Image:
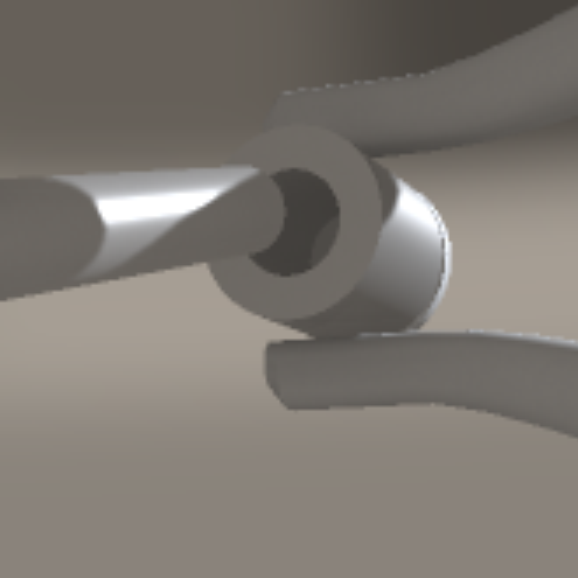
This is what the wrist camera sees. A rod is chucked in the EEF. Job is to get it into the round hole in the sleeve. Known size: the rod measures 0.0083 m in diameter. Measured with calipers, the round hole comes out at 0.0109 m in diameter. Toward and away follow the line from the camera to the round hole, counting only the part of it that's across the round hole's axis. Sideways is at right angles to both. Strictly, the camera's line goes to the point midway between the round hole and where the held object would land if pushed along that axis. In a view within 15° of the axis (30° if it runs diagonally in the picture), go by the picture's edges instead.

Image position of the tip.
[244, 210]

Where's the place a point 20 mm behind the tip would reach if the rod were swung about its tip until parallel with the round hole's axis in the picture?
[144, 158]

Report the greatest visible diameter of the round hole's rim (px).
109 px

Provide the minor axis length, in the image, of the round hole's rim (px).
96 px

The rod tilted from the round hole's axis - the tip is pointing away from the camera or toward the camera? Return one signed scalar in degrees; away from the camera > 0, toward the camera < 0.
9

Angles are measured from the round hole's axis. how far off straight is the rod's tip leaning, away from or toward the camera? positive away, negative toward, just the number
+9°

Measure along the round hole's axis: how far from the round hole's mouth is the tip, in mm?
8 mm

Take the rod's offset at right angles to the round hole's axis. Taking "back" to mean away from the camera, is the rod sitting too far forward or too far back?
too far back

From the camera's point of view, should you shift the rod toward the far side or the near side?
The near side

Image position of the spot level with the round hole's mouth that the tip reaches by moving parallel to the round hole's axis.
[277, 228]

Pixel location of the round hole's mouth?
[289, 222]

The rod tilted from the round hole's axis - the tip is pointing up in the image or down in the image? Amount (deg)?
up, 13 deg

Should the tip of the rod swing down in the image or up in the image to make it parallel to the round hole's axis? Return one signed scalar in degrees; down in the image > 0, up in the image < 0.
13

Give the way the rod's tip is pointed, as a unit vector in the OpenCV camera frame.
[0.33, -0.23, 0.91]
